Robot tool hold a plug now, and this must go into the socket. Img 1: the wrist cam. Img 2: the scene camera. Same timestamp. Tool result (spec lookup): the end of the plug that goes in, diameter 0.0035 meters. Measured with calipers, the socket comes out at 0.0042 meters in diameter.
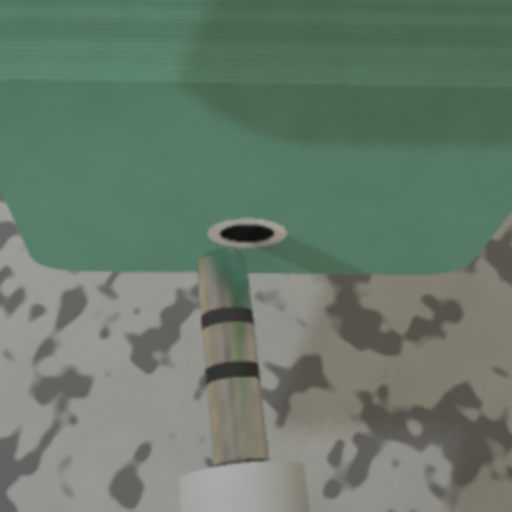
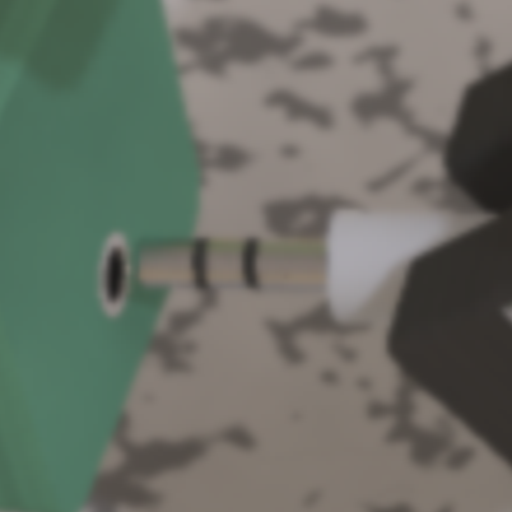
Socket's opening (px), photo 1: (247, 233)
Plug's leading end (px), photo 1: (221, 255)
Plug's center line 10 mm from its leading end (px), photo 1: (235, 404)
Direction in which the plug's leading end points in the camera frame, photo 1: [-0.10, -0.84, 0.53]
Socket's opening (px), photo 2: (114, 275)
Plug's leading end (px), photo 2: (137, 261)
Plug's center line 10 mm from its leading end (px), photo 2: (281, 264)
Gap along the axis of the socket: 3 mm
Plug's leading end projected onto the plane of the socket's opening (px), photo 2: (96, 256)
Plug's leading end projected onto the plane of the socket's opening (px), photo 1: (221, 215)
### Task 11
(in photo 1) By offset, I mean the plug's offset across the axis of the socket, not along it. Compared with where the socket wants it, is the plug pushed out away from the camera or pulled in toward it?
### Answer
Pulled in
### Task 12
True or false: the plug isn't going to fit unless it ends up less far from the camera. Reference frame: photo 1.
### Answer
False
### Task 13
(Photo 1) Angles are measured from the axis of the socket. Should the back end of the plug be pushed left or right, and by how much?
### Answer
Left, 6°
